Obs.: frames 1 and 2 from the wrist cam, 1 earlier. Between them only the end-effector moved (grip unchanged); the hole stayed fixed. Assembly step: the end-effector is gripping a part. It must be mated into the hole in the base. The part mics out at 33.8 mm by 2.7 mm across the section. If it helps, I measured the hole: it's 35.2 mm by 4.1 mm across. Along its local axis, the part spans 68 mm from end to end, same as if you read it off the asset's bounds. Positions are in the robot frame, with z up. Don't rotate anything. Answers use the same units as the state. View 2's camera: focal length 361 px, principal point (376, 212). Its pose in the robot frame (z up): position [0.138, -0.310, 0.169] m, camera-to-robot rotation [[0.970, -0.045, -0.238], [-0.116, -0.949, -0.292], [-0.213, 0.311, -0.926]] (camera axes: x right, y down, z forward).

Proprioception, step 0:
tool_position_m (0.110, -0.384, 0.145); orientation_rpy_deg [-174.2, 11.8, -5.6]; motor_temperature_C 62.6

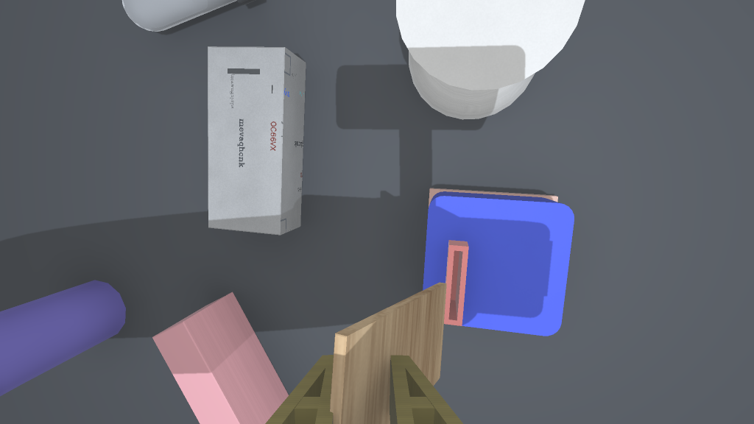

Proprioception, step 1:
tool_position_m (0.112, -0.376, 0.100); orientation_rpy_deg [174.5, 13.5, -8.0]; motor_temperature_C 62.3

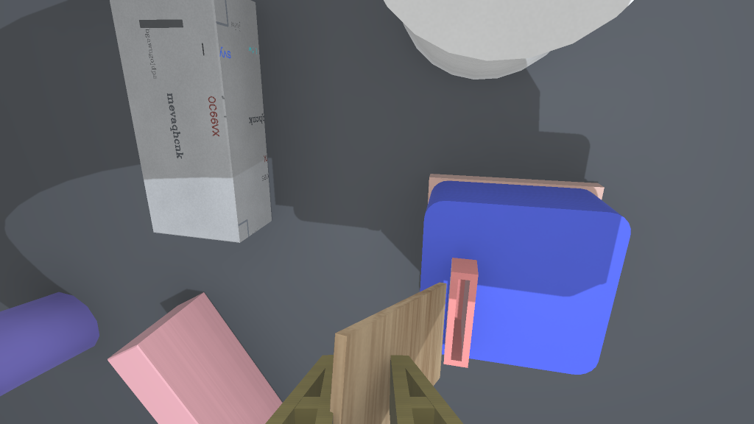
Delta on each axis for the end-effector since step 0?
(0.002, 0.008, -0.045)
